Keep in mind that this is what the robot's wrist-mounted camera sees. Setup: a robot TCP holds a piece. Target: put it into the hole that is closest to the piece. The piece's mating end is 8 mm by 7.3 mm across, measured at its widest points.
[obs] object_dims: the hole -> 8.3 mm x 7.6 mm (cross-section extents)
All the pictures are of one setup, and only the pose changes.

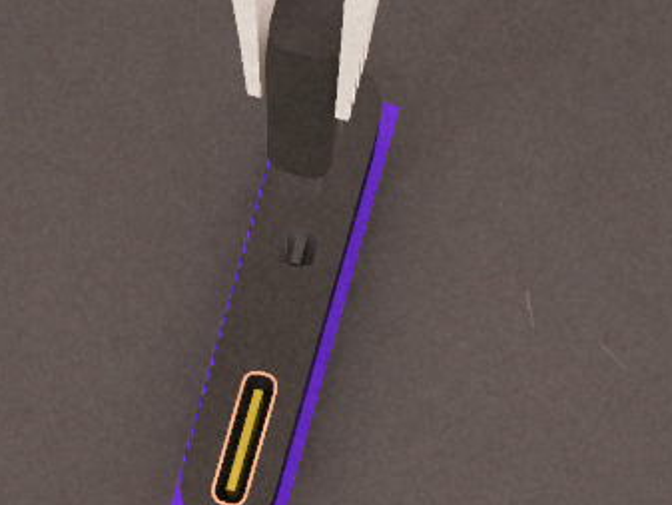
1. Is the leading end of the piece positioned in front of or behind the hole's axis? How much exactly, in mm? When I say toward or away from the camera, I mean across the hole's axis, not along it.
0 mm
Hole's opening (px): (298, 247)
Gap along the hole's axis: 30 mm

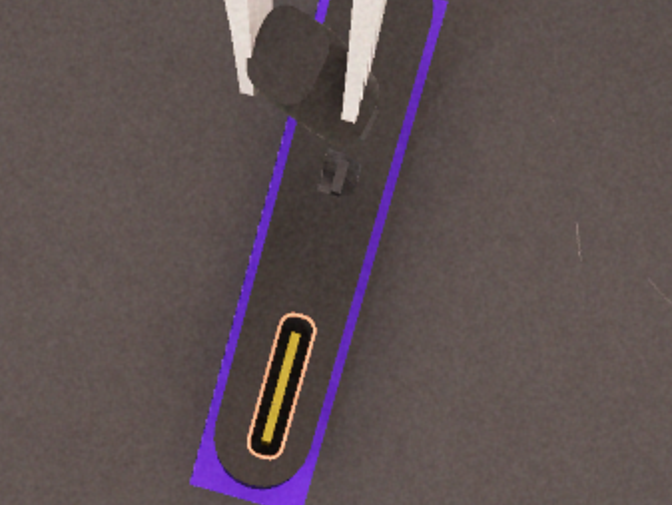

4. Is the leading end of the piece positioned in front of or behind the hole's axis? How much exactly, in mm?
Behind, 4 mm
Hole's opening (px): (340, 174)
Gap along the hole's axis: 18 mm

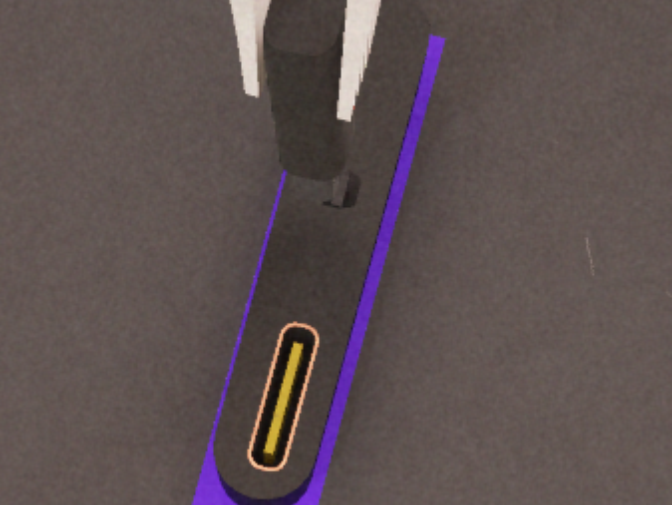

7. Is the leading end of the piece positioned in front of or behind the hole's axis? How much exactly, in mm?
In front, 5 mm
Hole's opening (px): (340, 188)
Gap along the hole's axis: 12 mm

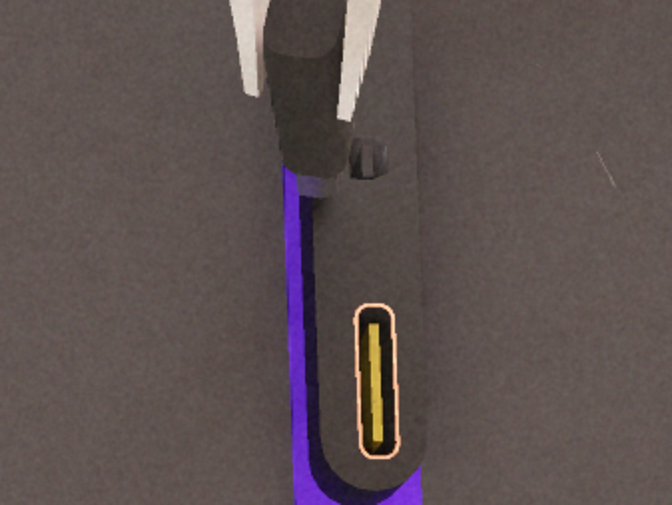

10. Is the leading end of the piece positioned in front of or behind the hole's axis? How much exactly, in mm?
In front, 9 mm
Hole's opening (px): (368, 158)
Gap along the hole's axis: 4 mm

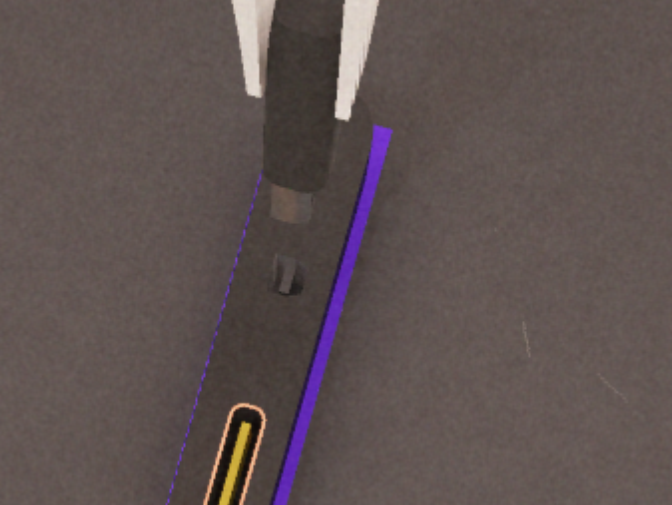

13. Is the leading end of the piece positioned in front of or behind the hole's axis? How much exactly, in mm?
Behind, 4 mm
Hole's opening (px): (287, 276)
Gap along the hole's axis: 24 mm

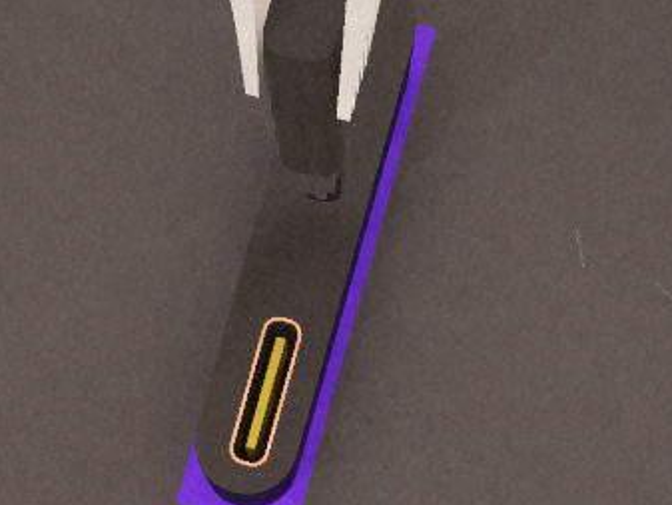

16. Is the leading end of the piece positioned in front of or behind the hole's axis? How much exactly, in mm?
In front, 4 mm
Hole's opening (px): (324, 181)
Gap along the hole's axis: 11 mm

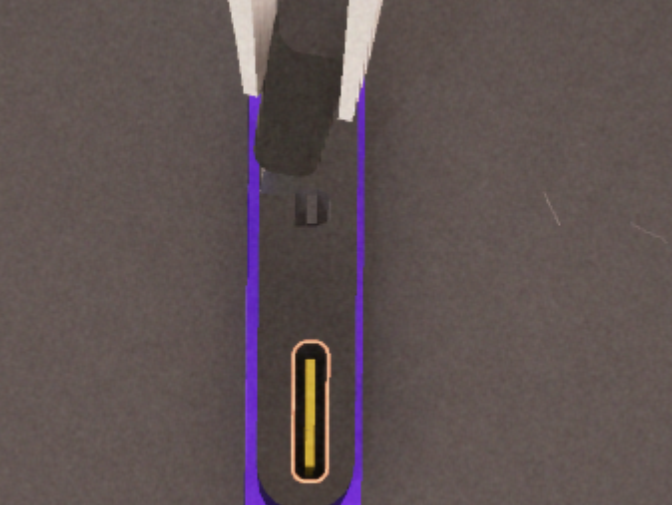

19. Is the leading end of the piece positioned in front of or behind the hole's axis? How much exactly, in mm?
In front, 6 mm
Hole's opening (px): (312, 207)
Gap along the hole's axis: 24 mm

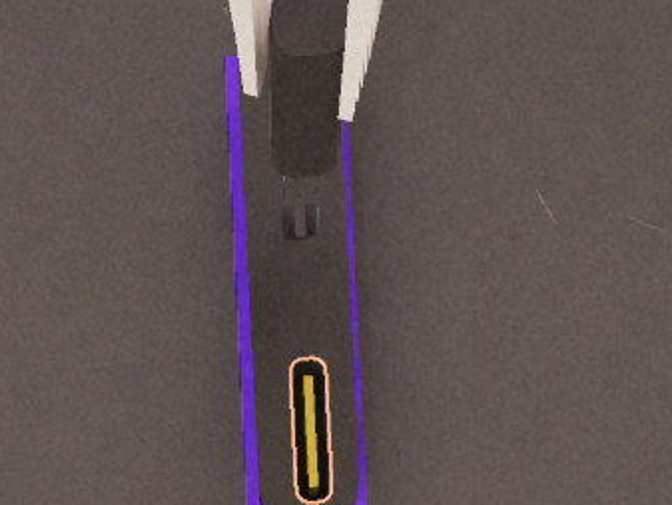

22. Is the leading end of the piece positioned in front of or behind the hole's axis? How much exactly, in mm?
0 mm
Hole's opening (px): (300, 220)
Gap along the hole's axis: 17 mm
